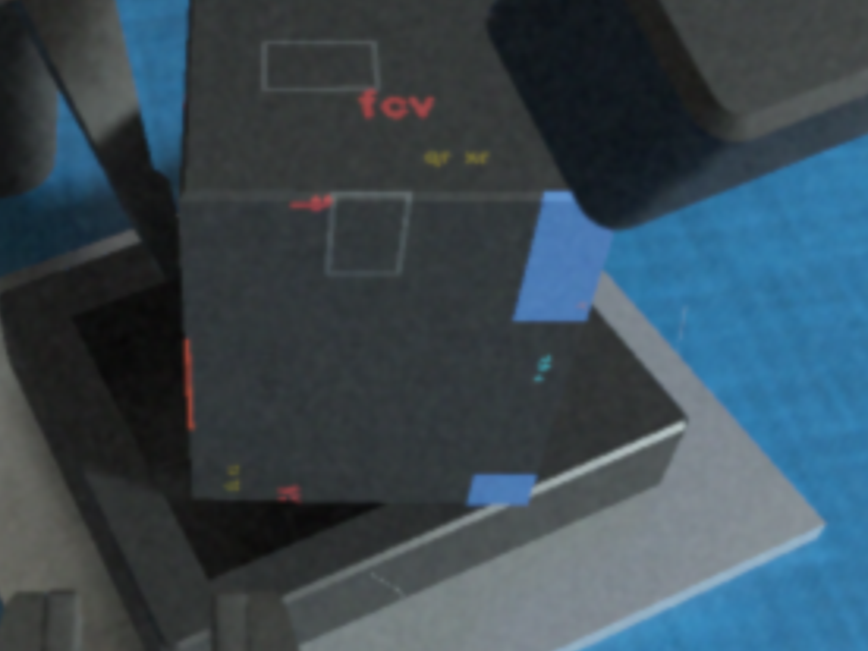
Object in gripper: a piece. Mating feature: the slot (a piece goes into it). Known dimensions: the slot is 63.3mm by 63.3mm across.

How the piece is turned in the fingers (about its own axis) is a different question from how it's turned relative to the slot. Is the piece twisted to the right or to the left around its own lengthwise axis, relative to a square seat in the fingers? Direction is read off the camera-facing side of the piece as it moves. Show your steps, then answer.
Across its leading end, its midline runs from (202, 368) to (502, 371)
Square in the fingers, that would run from (217, 424) to (479, 317)
So it's rolled about 27° to the left
Answer: Left
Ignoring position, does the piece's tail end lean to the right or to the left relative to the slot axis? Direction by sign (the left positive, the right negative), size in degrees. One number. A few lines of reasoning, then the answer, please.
Leading end at (351, 369)
50 mm back along its center line: (371, 186)
If it were straight, that would be at (372, 184)
The difference has a component of 0.8 px to the left
At about 6.38 px/mm, that's 0.8 / 6.38 = 0.1 mm
Its tail end leans asin(0.1 / 50) = 0° that way
Answer: 0
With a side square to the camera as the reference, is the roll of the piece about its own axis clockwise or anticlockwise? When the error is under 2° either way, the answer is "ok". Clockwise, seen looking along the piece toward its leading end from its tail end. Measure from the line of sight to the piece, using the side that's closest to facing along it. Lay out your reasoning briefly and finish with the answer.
Across its leading end, its midline runs from (202, 368) to (502, 371)
Square to the camera, that would run from (204, 352) to (503, 387)
So it's rolled about 7° anticlockwise
Answer: Anticlockwise
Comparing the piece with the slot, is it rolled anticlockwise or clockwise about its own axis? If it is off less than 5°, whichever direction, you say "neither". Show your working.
Across its leading end, its midline runs from (202, 368) to (502, 371)
Matched to the slot, that would run from (217, 424) to (479, 317)
So it's rolled about 27° clockwise
Answer: Clockwise
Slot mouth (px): (287, 377)
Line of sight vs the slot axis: 36°
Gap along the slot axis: 2.2 mm
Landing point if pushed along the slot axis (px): (350, 376)
